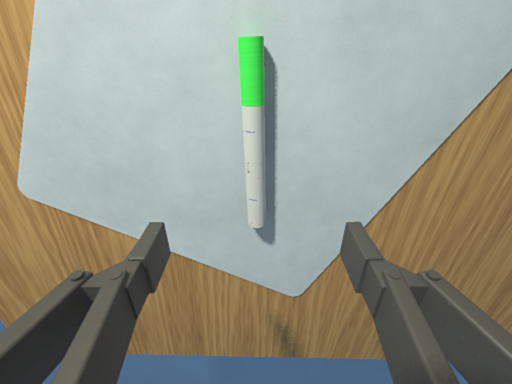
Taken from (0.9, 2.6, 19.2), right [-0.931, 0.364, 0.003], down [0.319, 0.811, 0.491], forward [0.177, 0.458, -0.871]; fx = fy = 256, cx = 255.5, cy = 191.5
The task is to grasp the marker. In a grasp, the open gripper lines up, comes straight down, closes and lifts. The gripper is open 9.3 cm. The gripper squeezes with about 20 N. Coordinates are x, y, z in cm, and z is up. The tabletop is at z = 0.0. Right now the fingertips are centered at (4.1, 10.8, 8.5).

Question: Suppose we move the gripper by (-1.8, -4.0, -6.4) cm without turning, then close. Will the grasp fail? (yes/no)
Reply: yes

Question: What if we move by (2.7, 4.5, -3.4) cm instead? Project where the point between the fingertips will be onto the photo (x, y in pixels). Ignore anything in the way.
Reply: (243, 262)

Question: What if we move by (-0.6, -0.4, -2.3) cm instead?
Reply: (261, 206)

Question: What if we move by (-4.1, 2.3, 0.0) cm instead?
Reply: (340, 246)

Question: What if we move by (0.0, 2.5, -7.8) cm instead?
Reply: (265, 199)
